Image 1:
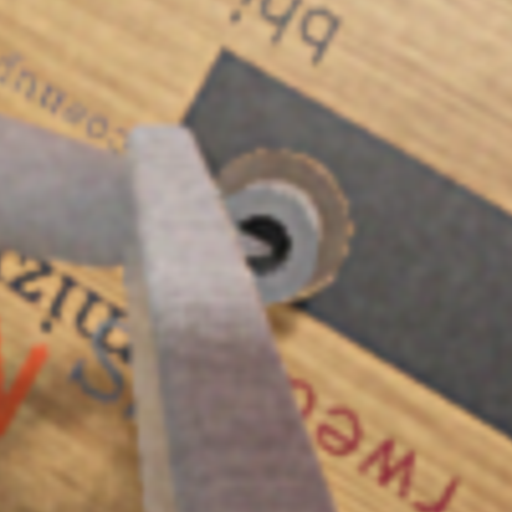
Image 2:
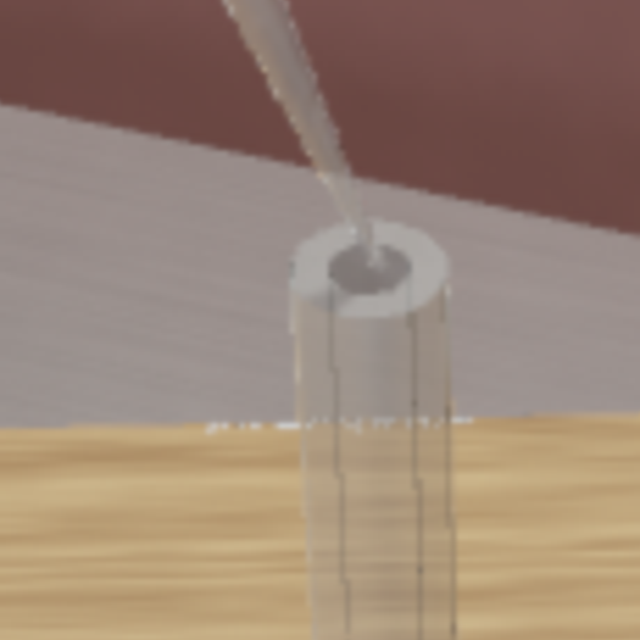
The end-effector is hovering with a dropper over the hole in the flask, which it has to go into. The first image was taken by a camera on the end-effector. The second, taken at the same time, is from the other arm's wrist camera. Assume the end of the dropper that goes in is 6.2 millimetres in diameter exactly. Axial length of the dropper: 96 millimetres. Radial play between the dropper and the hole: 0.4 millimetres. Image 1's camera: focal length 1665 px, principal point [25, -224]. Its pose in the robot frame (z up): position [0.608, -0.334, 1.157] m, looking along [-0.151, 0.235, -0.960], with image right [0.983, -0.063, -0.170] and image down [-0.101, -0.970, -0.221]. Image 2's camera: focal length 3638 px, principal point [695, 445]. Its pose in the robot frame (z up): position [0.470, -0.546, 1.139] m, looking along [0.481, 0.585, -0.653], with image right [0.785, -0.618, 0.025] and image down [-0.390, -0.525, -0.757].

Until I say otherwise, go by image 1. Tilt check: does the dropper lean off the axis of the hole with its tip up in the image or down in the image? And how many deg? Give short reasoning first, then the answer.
Tip at [266, 250]
50 mm back along its center line: [95, 207]
If it were straight, that would be at [249, 279]
The difference has a component of 70.1 px up in the image
At about 11.46 px/mm, that's 70.1 / 11.46 = 6.1 mm
Its rear end leans asin(6.1 / 50) = 7° that way, so its tip points down in the image
So: down, 7 degrees

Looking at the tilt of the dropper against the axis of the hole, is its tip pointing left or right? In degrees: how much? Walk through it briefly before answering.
Tip at [266, 250]
50 mm back along its center line: [95, 207]
If it were straight, that would be at [249, 279]
The difference has a component of 154.9 px left
At about 11.05 px/mm, that's 154.9 / 11.05 = 14.0 mm
Its rear end leans asin(14.0 / 50) = 16° that way, so its tip points right
So: right, 16 degrees
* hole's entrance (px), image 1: [261, 245]
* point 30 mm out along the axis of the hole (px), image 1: [251, 259]
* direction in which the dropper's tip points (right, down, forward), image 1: [0.44, 0.32, 0.84]
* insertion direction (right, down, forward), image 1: [0.17, 0.22, 0.96]
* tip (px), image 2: [379, 266]
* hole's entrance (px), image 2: [369, 268]
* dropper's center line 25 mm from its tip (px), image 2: [272, 37]
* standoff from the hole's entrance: 0.3 mm
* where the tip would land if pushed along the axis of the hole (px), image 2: [379, 270]
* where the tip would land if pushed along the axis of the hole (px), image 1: [266, 250]
